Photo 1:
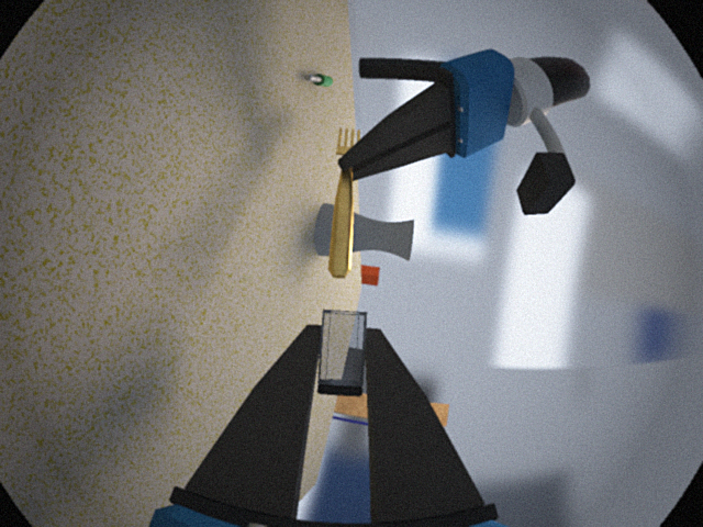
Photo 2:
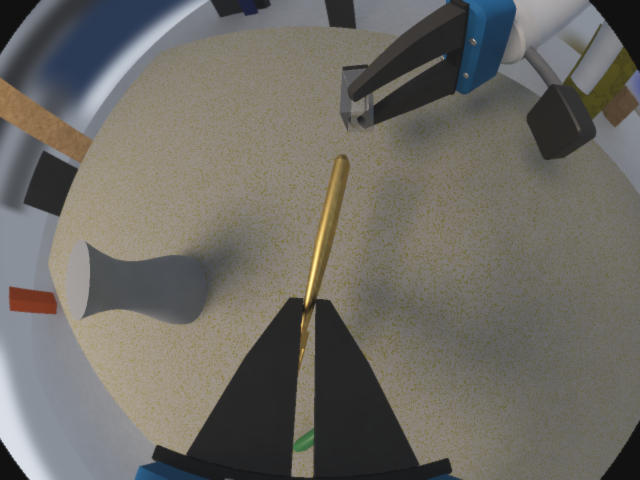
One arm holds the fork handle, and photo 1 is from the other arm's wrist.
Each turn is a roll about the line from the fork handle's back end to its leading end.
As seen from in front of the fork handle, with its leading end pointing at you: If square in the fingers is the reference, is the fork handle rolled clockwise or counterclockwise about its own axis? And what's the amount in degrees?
24 degrees clockwise

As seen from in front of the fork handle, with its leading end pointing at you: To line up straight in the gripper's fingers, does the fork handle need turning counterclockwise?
yes

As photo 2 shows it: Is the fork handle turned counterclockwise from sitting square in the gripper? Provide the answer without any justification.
yes
